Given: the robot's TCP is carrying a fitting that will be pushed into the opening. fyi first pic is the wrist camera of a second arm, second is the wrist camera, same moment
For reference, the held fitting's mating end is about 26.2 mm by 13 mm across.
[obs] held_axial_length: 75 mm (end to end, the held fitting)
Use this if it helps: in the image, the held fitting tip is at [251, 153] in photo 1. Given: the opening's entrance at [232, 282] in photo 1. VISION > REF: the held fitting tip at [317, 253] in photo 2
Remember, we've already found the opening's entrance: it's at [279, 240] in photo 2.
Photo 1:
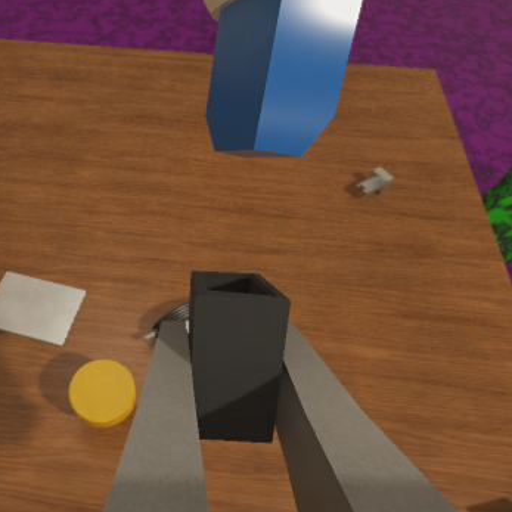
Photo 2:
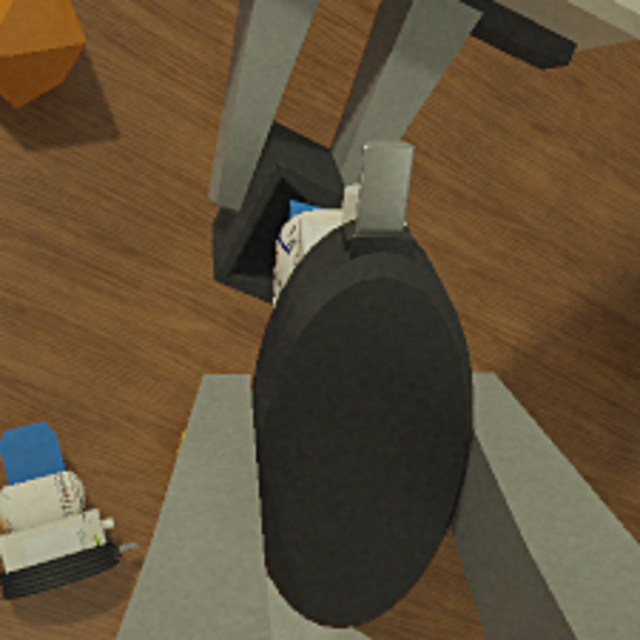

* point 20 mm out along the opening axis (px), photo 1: [239, 198]
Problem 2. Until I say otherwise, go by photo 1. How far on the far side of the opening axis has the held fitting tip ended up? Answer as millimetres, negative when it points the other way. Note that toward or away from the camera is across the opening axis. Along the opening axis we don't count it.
-11.2
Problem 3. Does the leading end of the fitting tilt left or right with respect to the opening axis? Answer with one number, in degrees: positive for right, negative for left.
-5.6
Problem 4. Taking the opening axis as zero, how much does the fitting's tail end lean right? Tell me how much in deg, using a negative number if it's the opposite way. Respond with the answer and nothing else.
5.6
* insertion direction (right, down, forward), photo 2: [-0.03, -0.60, 0.80]
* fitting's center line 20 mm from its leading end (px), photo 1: [273, 36]
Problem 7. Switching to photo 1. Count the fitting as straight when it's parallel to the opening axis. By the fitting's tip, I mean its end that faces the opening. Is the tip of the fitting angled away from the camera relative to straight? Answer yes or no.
yes
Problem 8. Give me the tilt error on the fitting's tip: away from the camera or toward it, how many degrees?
Away from the camera, 1.9°
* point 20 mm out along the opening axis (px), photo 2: [287, 279]
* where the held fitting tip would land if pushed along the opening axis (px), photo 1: [239, 291]
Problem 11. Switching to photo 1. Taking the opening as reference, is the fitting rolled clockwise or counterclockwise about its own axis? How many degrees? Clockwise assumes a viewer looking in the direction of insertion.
counterclockwise, 25.5°
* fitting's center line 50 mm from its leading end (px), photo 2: [339, 375]
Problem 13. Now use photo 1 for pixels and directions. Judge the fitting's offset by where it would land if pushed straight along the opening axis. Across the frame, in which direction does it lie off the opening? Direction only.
right
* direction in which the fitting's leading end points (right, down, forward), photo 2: [0.03, -0.53, 0.85]
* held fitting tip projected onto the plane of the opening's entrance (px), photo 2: [302, 200]
